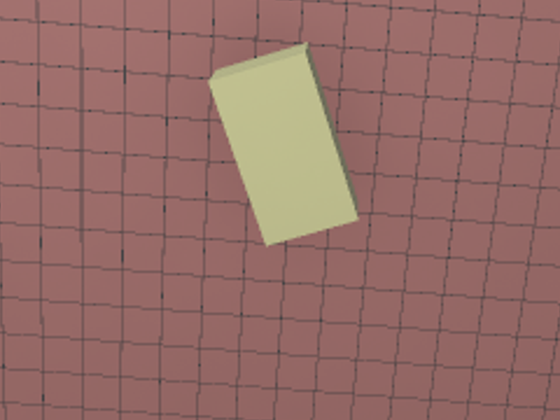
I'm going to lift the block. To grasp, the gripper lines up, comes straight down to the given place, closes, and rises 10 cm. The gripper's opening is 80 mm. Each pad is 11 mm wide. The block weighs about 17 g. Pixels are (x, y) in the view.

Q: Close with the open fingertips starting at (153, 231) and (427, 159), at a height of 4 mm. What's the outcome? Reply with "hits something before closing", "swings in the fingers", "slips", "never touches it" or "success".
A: success
